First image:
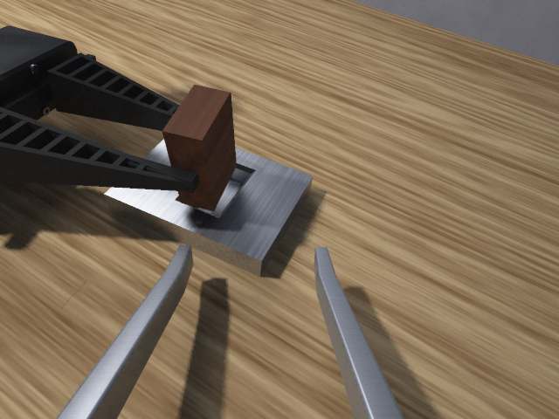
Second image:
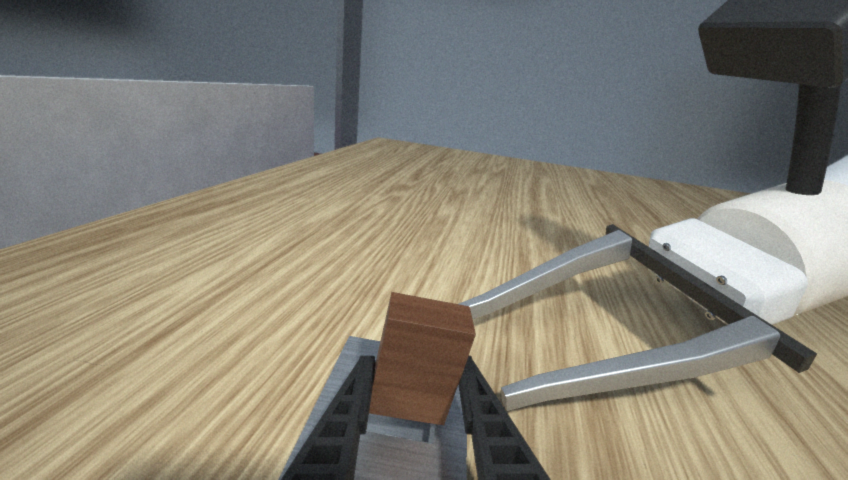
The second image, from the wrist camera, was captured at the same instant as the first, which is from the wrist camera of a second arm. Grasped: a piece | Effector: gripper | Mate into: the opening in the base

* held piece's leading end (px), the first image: (209, 183)
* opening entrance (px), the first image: (217, 184)
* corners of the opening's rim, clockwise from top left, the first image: (216, 158), (251, 171), (217, 214), (180, 198)
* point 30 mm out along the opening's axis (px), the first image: (215, 139)
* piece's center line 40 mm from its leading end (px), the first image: (200, 124)
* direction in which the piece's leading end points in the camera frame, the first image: [-0.03, 0.60, 0.80]
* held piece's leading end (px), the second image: (406, 402)
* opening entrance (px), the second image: (390, 408)
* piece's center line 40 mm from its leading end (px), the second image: (427, 327)
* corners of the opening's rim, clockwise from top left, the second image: (356, 382), (434, 397), (428, 439), (341, 421)
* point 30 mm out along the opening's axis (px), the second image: (396, 354)
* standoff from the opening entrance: 6.0 mm
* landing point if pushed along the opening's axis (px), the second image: (404, 412)
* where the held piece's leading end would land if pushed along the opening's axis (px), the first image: (210, 191)
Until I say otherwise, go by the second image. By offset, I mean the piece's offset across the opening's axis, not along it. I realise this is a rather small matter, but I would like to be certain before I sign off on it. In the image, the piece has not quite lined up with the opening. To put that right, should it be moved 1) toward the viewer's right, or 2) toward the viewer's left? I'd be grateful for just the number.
2
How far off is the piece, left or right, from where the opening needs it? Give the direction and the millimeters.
6.5 mm right
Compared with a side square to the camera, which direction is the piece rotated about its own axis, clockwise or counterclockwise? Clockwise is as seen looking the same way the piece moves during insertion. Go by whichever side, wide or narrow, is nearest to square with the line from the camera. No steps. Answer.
counterclockwise
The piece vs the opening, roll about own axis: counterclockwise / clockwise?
counterclockwise
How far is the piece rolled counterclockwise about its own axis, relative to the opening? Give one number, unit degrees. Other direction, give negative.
8
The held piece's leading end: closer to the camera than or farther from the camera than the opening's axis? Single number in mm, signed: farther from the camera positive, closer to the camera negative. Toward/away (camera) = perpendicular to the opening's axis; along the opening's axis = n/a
-0.9
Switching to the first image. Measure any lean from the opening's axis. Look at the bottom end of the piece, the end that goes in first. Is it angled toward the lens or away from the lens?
away
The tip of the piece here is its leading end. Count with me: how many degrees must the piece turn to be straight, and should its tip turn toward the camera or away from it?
5 degrees, toward the camera.
